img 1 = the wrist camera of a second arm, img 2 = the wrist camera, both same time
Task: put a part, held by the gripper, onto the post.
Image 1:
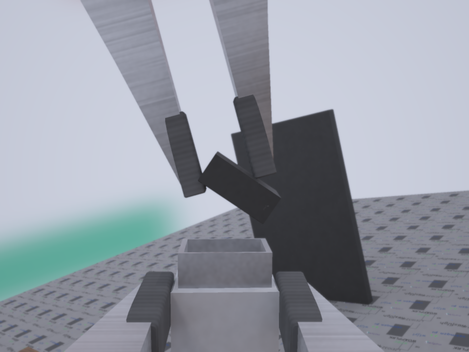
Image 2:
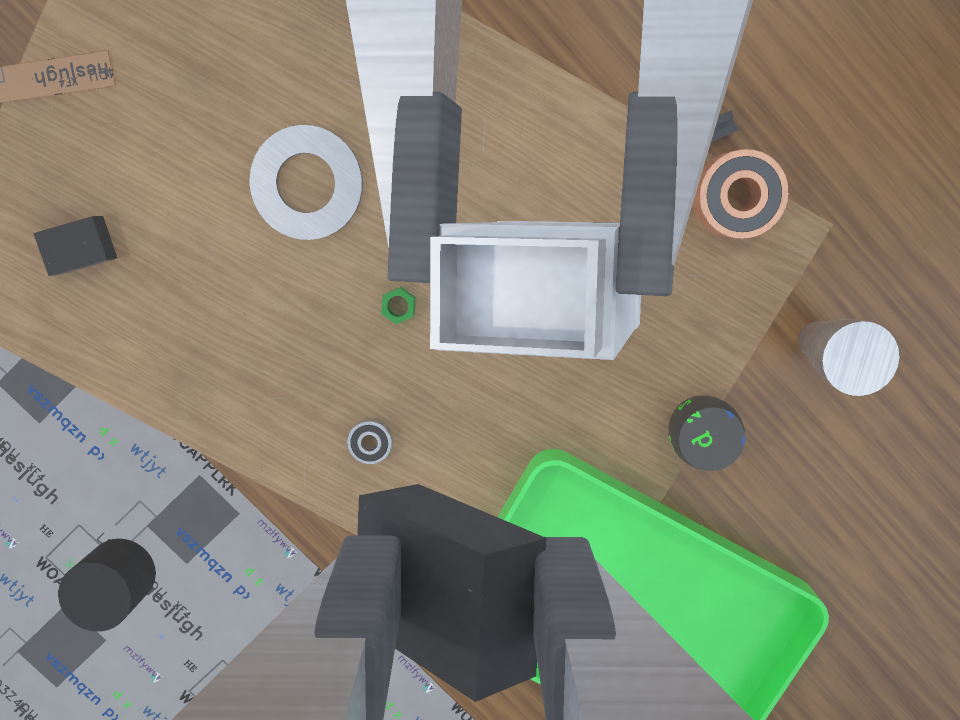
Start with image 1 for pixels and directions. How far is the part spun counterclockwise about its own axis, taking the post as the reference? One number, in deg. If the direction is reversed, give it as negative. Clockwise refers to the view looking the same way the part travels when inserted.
-2
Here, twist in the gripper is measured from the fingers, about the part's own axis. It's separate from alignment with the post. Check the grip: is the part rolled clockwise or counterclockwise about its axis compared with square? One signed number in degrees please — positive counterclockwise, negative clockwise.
-4
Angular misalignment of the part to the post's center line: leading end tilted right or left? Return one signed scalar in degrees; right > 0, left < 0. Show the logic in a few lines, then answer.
Leading end at (230, 198)
10 mm back along its center line: (244, 178)
If it were straight, that would be at (230, 174)
The difference has a component of 13.3 px right
At about 2.4 px/mm, that's 13.3 / 2.4 = 5.5 mm
Its back end leans asin(5.5 / 10) = 33° that way, so its leading end points left
Answer: -33
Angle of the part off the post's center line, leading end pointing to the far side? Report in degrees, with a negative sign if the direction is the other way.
2
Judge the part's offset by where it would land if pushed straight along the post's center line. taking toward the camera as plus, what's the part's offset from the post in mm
-44.9 mm
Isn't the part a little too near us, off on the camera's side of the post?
No
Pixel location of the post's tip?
(224, 245)
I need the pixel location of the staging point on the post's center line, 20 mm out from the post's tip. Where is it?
(224, 182)
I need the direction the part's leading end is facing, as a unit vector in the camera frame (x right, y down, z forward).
[-0.56, 0.82, 0.09]
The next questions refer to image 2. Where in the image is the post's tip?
(511, 296)
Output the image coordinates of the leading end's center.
(474, 573)
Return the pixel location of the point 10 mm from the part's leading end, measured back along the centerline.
(426, 587)
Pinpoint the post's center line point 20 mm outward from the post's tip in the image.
(480, 308)
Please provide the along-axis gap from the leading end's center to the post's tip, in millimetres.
8.9
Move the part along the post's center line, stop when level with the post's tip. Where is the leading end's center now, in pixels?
(487, 553)
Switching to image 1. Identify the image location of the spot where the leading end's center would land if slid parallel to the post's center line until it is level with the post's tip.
(230, 219)
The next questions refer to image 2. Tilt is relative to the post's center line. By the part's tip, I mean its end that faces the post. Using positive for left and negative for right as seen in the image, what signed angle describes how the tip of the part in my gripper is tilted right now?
-34°
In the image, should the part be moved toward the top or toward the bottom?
Top
